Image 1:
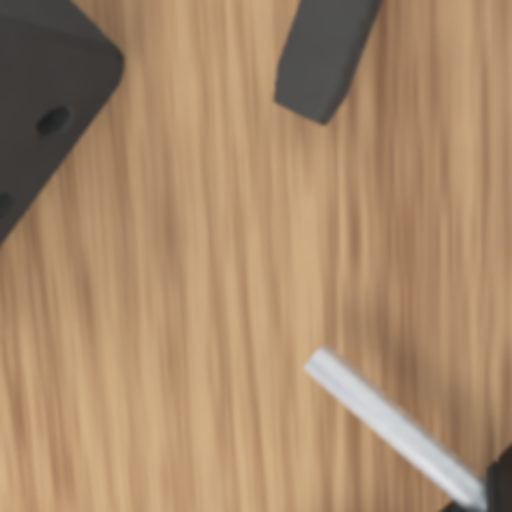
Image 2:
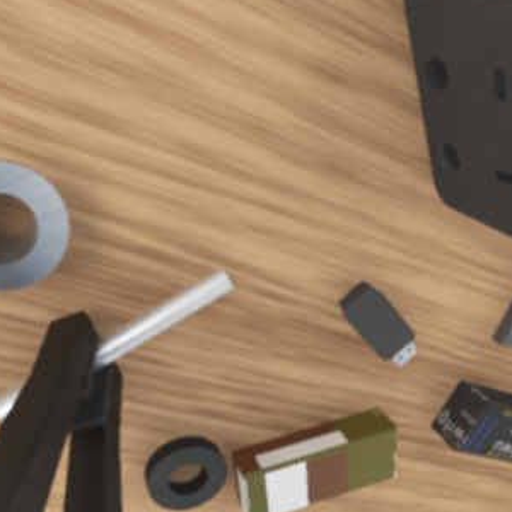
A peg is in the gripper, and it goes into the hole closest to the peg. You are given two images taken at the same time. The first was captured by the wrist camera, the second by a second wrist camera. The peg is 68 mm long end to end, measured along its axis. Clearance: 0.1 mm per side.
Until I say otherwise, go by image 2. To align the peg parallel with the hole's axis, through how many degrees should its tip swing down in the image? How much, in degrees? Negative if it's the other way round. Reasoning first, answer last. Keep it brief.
Tip at [226, 277]
50 mm back along its center line: [59, 378]
If it were straight, that would be at [50, 365]
The difference has a component of 15.7 px down in the image
At about 3.91 px/mm, that's 15.7 / 3.91 = 4.0 mm
Its back end leans asin(4.0 / 50) = 5° that way, so its tip points up in the image
Final answer: 5

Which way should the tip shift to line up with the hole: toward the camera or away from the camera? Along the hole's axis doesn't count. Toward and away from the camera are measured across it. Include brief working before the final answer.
Image 2: tip at [226, 277], hole at [448, 157]
Image 1: tip at [316, 357], hole at [55, 123]
Let g be the gap along the axis, d the offset away from image 2's camera, and s the offset downward in image 2
s ≈ 2.4 mm
In image 2 it looks 56.7 mm out along the axis: 0.87 g + 0.49 d = 56.7
In image 1 it looks 4.2 mm across the axis (right is positive): 0.84 d + 0.54 s = 4.2
Solving: g = 63.2 mm, d = 3.5 mm
Final answer: Toward

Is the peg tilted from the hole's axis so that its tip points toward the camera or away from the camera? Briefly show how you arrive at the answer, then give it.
Tip at [226, 277]
50 mm back along its center line: [59, 378]
If it were straight, that would be at [50, 365]
The difference has a component of 1.9 px away from the camera
At about 0.82 px/mm, that's 1.9 / 0.82 = 2.3 mm
Its back end leans asin(2.3 / 50) = 3° that way, so its tip points toward the camera
Final answer: Toward

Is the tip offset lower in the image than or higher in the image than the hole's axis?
Lower
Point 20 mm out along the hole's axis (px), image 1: [132, 202]
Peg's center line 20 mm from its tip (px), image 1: [399, 429]
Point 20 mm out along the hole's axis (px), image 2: [377, 192]
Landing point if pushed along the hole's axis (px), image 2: [446, 169]
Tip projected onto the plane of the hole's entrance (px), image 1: [74, 108]

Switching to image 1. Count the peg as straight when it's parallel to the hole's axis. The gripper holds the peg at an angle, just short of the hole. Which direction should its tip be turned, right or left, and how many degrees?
Right, 5 degrees

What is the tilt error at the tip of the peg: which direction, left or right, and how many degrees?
Left, 5°
